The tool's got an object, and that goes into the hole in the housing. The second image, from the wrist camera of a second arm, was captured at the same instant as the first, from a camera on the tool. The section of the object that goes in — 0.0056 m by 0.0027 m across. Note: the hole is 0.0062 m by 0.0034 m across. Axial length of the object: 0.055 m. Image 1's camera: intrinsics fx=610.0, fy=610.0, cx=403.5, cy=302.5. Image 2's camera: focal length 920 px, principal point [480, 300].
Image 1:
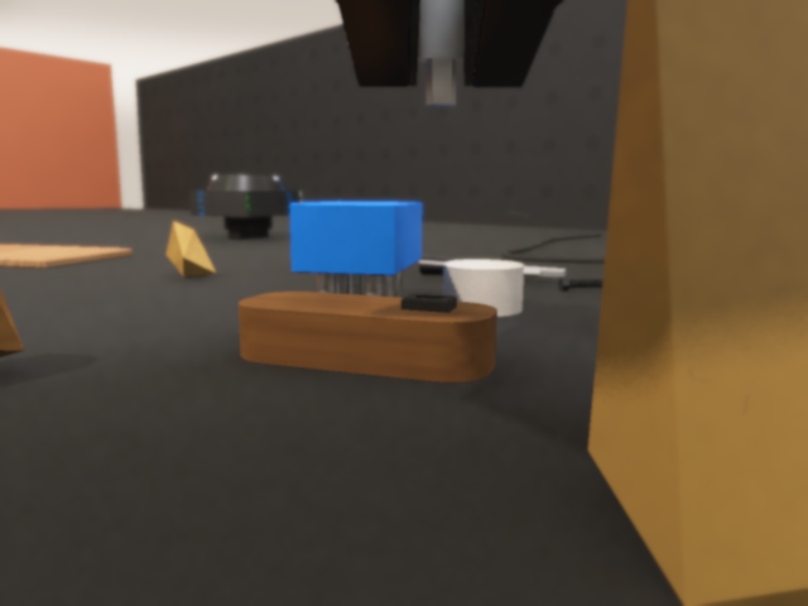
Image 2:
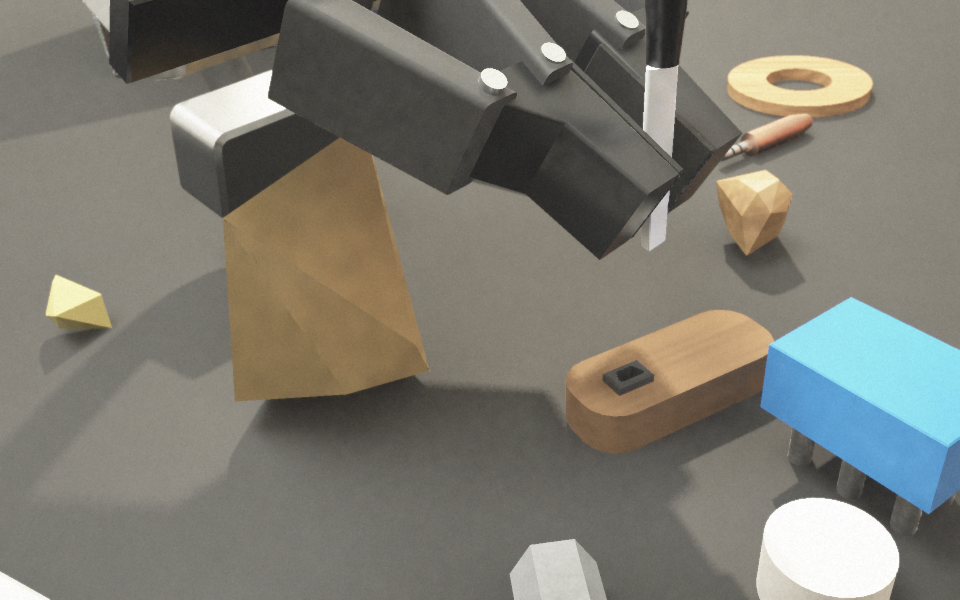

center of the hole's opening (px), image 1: [429, 296]
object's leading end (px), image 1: [441, 104]
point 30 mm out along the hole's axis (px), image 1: [431, 130]
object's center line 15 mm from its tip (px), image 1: [441, 18]
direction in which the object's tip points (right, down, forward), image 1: [0.01, 0.98, 0.18]
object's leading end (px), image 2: [651, 243]
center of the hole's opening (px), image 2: [628, 372]
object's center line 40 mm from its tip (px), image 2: [664, 33]
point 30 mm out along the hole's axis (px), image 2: [632, 253]
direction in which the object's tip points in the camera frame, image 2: [0.05, 0.84, 0.54]
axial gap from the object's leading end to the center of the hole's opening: 35.2 mm
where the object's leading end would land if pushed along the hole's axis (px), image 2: [644, 387]
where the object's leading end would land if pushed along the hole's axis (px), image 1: [437, 292]

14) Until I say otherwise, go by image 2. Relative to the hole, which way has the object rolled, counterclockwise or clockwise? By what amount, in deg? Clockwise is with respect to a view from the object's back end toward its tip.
counterclockwise, 18°

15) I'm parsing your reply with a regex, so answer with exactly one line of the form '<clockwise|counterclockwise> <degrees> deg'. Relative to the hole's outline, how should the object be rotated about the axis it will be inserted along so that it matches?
clockwise 18 deg

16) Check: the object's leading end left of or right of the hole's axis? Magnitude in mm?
right, 3.6 mm

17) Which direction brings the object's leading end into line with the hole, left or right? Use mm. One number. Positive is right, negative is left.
-3.6

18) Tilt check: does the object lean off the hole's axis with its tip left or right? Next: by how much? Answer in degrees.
left, 1°

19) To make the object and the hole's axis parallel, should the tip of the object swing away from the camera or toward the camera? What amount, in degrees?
away, 1°

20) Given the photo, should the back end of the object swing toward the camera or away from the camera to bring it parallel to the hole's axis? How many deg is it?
toward, 1°

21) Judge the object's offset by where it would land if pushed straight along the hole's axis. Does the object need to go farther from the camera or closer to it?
Farther from the camera, by 4.7 mm.

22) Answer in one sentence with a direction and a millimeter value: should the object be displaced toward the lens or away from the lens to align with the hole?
It should be displaced 4.7 mm away from the lens.
